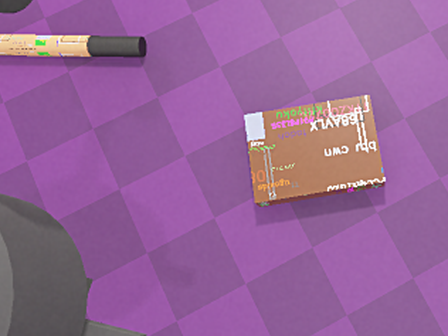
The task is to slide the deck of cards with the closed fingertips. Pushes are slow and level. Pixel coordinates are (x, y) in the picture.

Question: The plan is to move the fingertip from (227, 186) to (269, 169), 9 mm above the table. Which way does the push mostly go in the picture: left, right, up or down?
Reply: right

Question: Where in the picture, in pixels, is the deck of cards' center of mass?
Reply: (314, 150)

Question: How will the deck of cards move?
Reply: It slides along with almost no turn.
